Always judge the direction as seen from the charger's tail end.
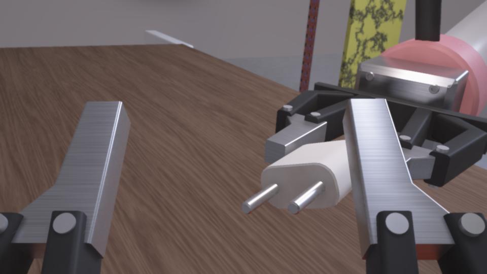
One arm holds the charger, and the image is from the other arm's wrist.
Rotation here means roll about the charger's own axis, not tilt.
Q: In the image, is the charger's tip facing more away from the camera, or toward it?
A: toward

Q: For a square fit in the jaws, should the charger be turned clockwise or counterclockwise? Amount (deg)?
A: 22° counterclockwise
